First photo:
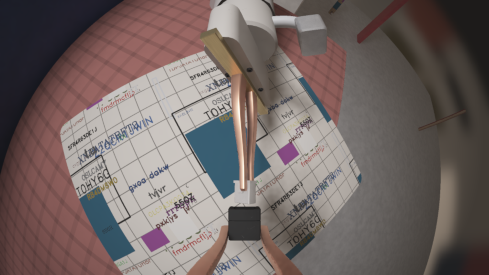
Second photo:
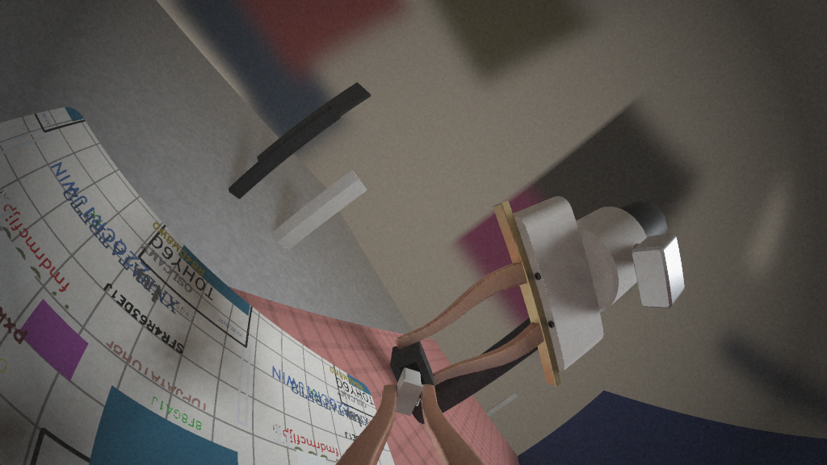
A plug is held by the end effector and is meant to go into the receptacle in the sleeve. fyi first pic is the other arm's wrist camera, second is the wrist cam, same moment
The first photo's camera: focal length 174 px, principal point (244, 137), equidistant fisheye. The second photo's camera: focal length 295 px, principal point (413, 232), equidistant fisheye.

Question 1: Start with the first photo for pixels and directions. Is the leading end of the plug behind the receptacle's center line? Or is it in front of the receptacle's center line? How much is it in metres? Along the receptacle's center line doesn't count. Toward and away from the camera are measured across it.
behind, 0.0031 m
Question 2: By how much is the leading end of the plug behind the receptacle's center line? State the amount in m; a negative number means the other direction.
0.0031
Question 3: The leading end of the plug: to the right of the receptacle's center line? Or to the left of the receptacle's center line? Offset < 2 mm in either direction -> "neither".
neither
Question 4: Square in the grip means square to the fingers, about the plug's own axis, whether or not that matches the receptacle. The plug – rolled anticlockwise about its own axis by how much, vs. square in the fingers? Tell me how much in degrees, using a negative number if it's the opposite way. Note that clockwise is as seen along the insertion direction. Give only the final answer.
-20
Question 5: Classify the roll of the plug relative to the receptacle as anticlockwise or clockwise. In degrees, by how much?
clockwise, 41°
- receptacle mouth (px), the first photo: (244, 207)
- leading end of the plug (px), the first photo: (244, 202)
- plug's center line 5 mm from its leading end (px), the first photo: (245, 196)
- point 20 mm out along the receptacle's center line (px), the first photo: (244, 181)
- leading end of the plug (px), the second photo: (407, 382)
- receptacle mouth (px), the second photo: (413, 377)
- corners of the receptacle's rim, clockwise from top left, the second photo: (398, 367), (416, 361), (426, 387), (409, 392)
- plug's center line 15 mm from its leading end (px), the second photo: (407, 396)
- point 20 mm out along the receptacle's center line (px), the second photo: (413, 397)
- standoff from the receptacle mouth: 0.0035 m
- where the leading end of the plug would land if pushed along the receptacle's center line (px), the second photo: (407, 379)
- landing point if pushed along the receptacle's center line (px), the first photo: (244, 207)
